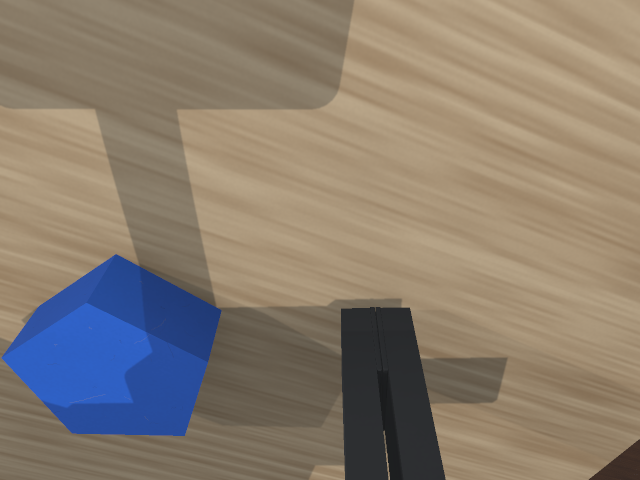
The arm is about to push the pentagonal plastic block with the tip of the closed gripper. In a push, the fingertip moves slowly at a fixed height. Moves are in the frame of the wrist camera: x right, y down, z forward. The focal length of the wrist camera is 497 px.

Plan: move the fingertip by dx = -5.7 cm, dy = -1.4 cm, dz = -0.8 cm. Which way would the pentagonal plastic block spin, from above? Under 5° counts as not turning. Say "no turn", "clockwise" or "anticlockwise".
anticlockwise
